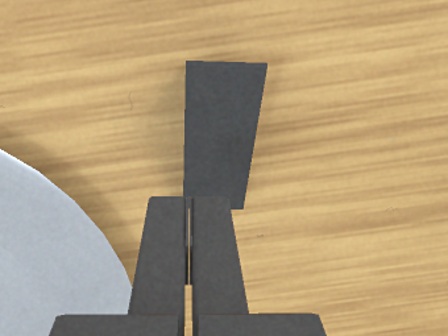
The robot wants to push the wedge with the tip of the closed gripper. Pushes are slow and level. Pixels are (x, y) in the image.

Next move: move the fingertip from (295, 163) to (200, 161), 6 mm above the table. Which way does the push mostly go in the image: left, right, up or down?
left

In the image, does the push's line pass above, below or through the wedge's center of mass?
Below it

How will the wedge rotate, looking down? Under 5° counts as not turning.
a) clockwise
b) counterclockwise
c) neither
a
